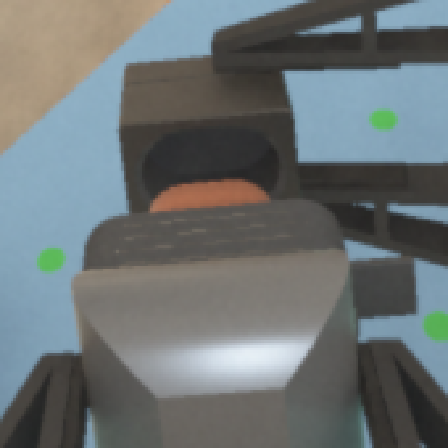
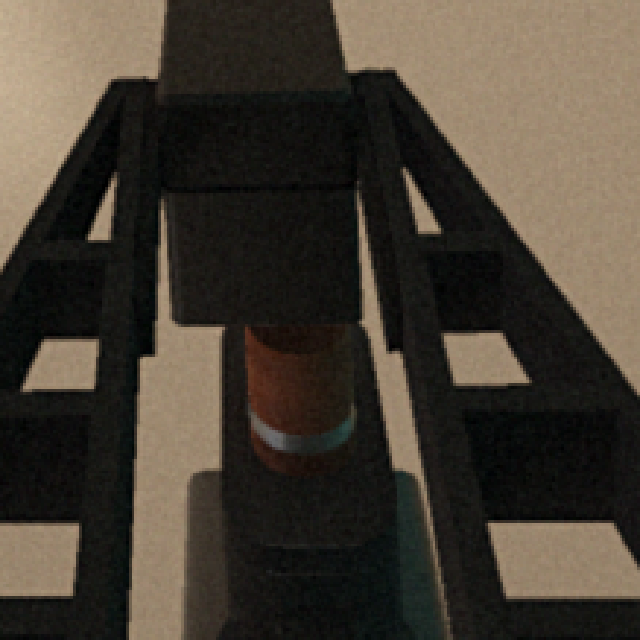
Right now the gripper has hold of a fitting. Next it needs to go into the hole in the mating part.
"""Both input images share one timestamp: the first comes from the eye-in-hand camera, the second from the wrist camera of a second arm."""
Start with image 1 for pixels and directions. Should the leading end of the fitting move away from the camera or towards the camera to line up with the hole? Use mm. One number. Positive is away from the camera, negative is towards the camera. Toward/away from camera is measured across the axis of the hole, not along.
-3.1
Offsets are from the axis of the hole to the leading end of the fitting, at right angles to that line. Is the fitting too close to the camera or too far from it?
Too far
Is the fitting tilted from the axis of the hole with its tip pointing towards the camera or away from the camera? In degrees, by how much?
0°
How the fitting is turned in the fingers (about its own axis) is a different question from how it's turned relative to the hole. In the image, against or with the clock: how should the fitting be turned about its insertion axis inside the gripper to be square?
with the clock
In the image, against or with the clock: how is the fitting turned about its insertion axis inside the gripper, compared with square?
against the clock
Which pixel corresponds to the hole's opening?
(211, 174)
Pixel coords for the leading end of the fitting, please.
(211, 214)
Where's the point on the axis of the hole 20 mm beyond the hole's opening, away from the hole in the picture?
(216, 247)
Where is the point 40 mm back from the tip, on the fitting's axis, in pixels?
(223, 400)
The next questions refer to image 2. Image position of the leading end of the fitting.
(294, 298)
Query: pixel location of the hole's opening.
(263, 246)
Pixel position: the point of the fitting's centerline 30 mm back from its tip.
(309, 551)
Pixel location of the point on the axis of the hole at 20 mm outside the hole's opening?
(274, 418)
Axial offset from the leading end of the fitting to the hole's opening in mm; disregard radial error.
6.5 mm
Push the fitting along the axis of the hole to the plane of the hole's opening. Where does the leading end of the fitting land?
(291, 242)
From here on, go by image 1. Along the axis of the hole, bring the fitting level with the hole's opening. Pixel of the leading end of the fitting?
(209, 192)
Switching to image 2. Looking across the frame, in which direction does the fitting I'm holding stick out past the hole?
To the right.
